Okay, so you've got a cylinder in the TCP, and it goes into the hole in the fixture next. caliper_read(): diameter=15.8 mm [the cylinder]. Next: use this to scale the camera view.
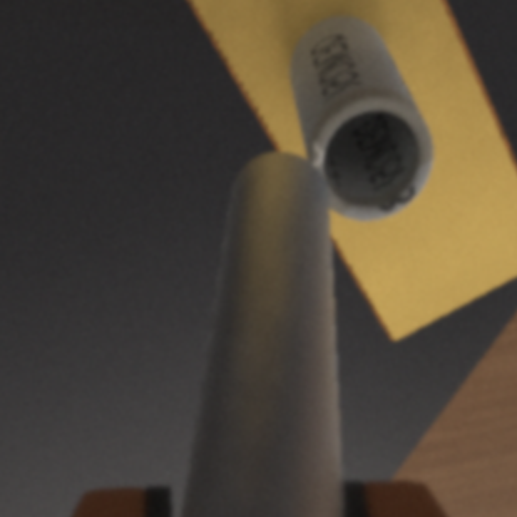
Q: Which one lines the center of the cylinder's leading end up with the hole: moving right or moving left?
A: Right
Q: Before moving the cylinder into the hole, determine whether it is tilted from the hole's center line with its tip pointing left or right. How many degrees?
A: Right, 4°
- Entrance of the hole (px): [372, 162]
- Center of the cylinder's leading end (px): [279, 201]
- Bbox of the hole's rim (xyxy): [323, 111, 420, 209]
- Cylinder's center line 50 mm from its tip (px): [270, 367]
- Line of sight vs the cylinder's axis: 22°
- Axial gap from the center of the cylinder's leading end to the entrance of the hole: 9.9 mm
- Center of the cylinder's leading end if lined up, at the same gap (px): [380, 185]
